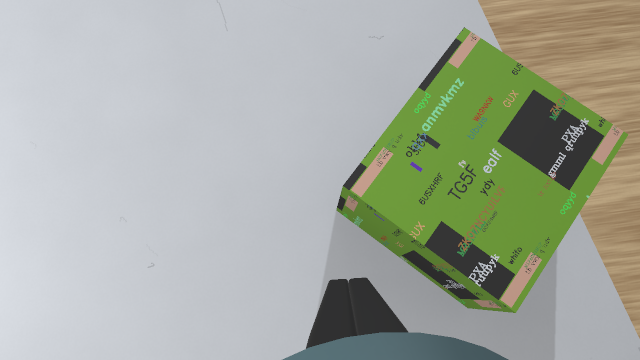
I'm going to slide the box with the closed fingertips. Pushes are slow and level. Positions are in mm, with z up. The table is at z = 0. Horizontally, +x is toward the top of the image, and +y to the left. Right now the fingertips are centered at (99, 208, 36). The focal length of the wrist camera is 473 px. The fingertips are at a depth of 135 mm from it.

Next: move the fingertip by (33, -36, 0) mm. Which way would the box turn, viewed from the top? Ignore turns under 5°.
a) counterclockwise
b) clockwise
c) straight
c

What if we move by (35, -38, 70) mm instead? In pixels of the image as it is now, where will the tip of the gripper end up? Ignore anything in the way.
(615, 62)
